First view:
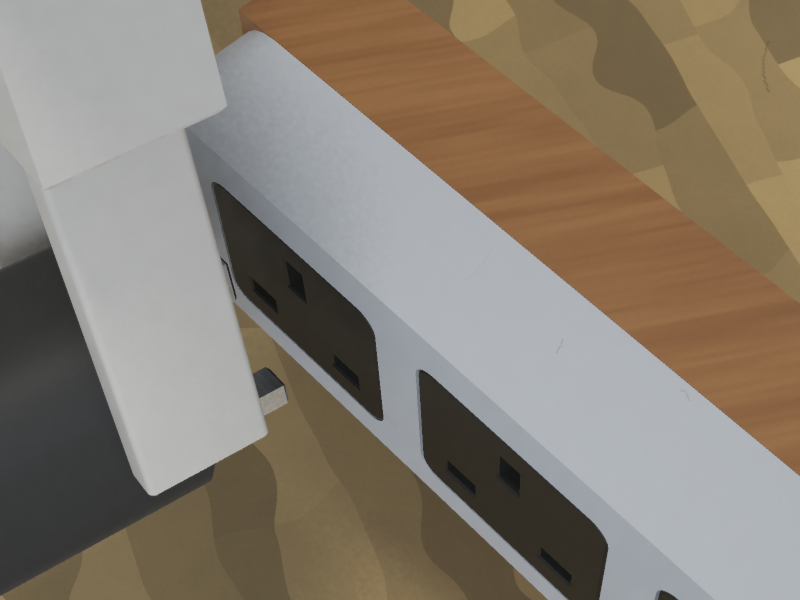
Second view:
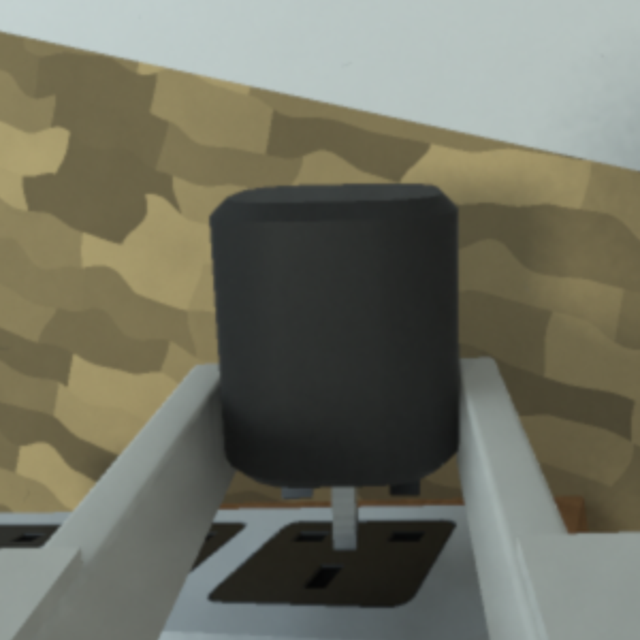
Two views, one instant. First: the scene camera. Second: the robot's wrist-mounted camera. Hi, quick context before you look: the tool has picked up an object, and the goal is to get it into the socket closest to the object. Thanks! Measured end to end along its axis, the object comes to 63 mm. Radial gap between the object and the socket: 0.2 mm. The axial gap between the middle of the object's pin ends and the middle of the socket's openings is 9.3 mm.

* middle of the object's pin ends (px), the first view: (237, 310)
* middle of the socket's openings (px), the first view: (298, 304)
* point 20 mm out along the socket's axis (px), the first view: (209, 374)
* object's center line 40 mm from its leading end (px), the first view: (24, 418)
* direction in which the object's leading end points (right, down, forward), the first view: [0.83, -0.44, 0.34]
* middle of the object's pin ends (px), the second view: (349, 517)
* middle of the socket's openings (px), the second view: (338, 557)
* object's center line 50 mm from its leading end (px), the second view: (339, 263)
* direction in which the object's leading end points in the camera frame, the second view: [0.02, 0.98, 0.17]
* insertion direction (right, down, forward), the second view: [0.15, 0.99, 0.03]
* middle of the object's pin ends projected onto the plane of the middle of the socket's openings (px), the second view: (356, 564)
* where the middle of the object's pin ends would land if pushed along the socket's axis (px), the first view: (278, 278)
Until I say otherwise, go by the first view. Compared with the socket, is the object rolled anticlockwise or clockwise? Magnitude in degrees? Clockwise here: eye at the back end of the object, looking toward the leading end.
anticlockwise, 19°
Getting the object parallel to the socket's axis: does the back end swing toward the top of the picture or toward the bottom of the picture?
down
